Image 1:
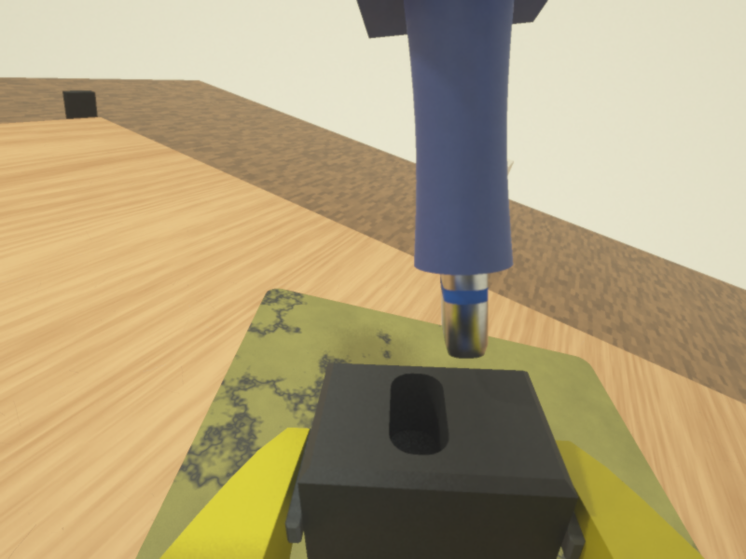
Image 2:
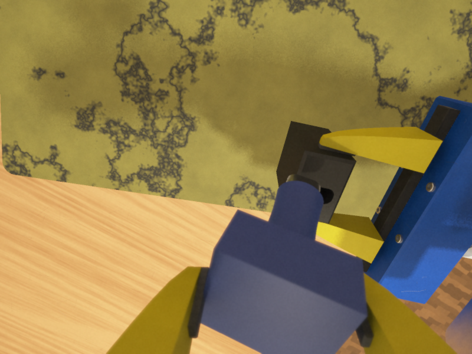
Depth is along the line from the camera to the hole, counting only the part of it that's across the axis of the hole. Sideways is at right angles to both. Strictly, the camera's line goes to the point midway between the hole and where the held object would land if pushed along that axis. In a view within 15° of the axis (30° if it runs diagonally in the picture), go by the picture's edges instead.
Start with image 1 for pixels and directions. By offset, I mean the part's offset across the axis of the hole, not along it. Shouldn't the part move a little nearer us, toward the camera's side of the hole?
Yes
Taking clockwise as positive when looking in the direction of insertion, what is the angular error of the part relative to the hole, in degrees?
1.9°
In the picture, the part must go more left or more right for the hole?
More left
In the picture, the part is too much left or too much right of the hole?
Too much right
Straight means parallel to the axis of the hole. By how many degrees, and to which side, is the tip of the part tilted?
6.6° to the right
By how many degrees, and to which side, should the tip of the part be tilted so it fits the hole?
6.6° to the left
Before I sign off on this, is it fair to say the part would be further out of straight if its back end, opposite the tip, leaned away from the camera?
Yes
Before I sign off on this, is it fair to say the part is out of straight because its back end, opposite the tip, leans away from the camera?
Yes
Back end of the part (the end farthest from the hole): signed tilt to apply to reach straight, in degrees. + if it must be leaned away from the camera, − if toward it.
-14.5°
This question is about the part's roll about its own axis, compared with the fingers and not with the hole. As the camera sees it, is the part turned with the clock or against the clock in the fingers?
with
